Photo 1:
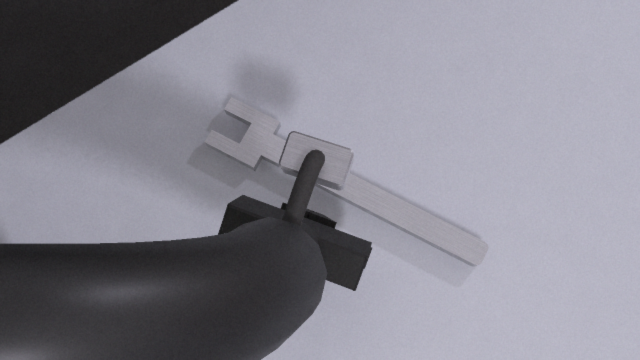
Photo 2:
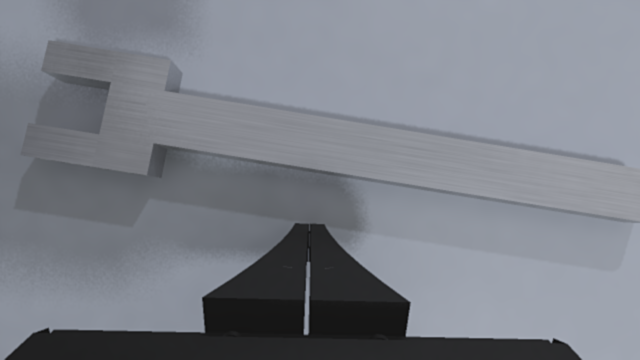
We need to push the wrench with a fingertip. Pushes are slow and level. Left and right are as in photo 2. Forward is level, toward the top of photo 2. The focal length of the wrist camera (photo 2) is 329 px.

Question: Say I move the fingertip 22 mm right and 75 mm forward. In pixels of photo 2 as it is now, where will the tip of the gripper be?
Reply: [353, 79]

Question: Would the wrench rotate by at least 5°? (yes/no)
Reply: yes

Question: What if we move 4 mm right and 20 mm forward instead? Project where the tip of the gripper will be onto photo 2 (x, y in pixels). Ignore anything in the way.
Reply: [317, 189]
